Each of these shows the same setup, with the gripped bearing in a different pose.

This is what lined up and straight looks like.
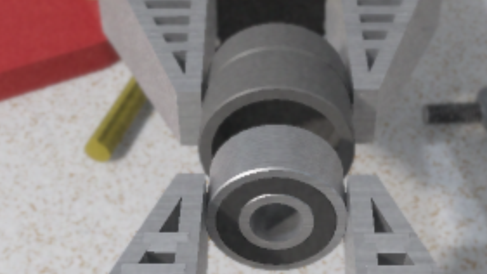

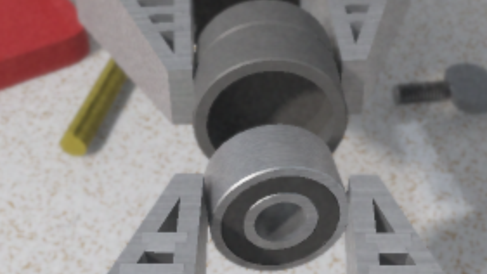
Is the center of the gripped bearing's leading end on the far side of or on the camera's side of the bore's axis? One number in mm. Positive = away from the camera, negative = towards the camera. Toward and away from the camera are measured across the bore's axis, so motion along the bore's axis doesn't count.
2.9
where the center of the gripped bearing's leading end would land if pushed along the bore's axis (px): (265, 137)

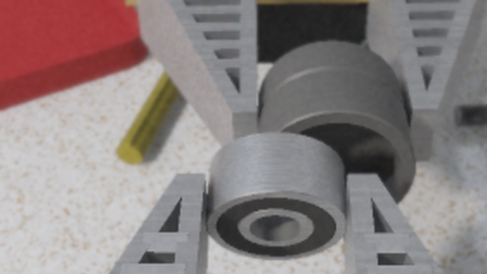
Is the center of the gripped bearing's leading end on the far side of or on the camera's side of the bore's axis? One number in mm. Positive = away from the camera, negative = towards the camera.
-4.4
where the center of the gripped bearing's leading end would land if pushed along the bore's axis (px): (276, 158)

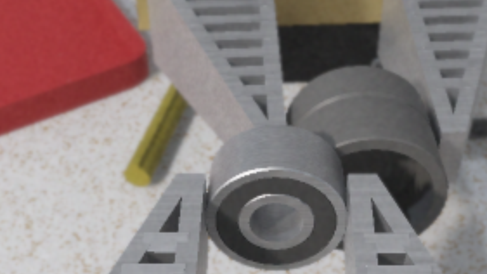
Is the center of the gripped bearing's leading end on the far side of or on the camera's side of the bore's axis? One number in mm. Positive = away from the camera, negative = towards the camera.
-8.8
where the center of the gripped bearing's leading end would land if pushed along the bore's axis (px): (276, 175)

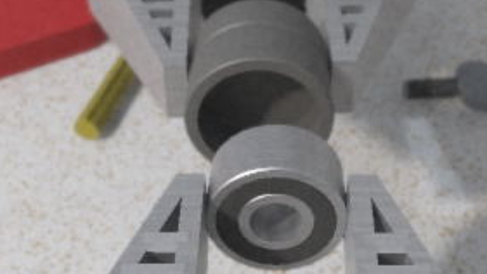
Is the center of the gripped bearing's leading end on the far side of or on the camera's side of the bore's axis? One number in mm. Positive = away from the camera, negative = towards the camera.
0.0
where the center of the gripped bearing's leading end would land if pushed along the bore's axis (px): (274, 120)

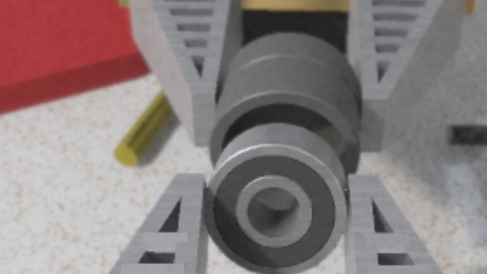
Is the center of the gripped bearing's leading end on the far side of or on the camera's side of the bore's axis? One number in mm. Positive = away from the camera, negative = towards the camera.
-2.0
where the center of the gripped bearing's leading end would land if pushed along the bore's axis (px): (283, 147)

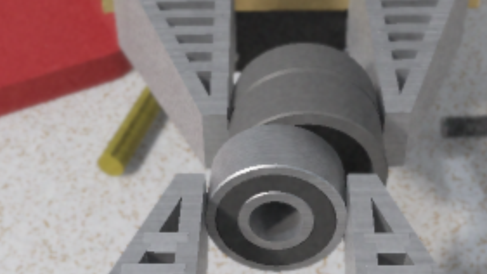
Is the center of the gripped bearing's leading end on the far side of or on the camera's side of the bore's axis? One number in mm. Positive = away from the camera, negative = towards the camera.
-0.7
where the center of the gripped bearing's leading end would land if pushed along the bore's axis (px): (277, 175)

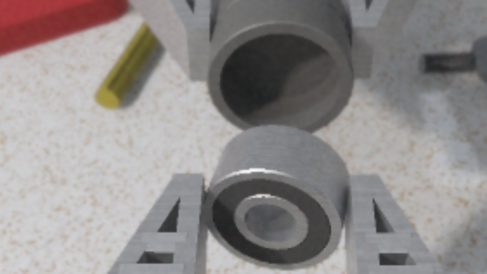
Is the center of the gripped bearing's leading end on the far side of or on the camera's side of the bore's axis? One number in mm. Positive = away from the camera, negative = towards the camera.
3.1
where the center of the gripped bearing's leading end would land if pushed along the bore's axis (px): (283, 96)
